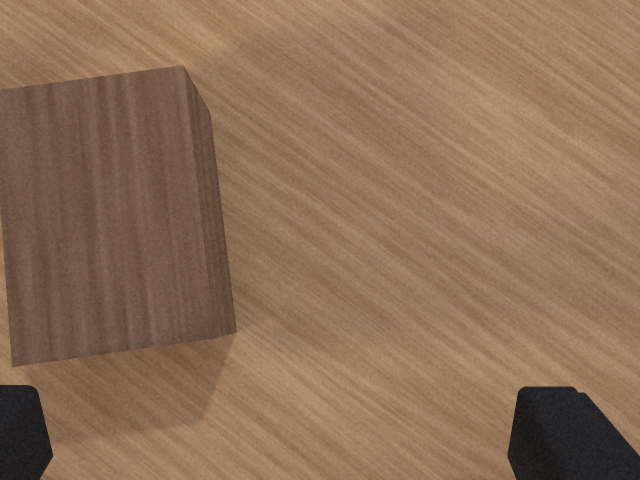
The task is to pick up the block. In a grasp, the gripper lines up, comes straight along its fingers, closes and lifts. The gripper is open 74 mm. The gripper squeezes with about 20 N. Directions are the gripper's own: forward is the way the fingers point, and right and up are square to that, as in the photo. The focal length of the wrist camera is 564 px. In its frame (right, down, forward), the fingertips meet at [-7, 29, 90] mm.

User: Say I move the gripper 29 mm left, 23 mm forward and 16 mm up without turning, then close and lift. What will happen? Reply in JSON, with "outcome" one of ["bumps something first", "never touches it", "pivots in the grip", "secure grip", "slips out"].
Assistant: {"outcome": "secure grip"}
